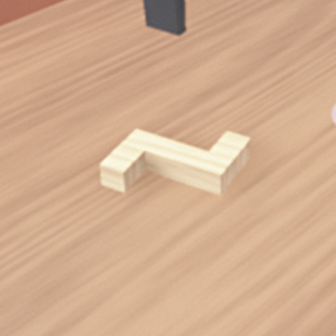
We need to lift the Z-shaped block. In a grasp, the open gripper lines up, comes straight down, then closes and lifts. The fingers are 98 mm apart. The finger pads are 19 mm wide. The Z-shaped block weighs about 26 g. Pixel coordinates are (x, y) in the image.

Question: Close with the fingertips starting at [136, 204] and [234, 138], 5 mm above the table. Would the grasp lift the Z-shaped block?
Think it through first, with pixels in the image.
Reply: Way in: clear.
The fingers overlap it by 12 mm from their tips.
Width at the pads: 47 mm
Once gripped, the pads press on it about 5° from head-on.
Weight: about 26 g
Center of mass: [177, 161], 18 mm horizontally from the middle of where it's gripped
The pads can hold that.
Answer: Yes
